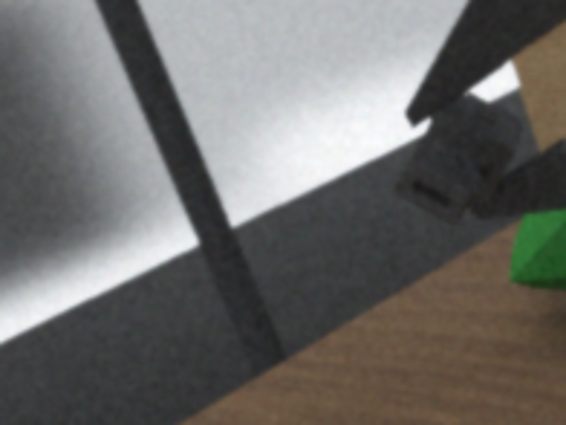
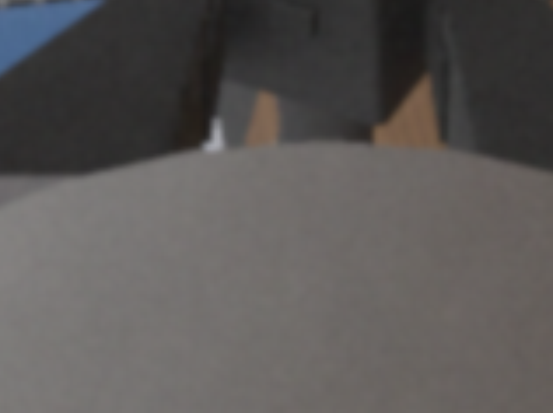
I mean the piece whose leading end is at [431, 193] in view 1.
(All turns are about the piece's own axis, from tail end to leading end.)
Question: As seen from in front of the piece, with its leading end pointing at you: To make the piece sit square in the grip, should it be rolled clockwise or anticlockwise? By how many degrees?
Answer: Clockwise, 28 degrees
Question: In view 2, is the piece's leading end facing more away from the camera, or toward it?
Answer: Away
